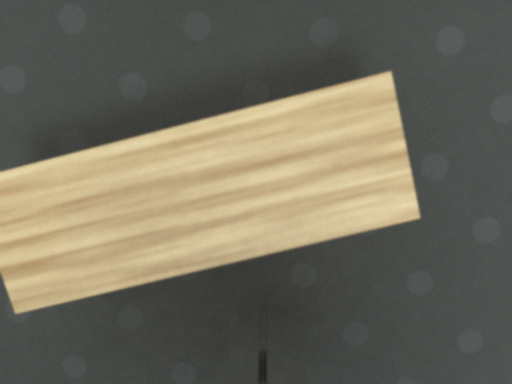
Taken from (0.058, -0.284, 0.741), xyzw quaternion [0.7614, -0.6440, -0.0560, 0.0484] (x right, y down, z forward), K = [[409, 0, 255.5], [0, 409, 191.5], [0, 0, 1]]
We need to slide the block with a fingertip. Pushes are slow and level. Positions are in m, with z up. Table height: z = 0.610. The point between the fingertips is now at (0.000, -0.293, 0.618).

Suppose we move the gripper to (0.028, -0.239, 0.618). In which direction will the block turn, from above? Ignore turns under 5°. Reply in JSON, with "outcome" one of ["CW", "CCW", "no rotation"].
{"outcome": "CW"}

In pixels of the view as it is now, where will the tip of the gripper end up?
(106, 207)
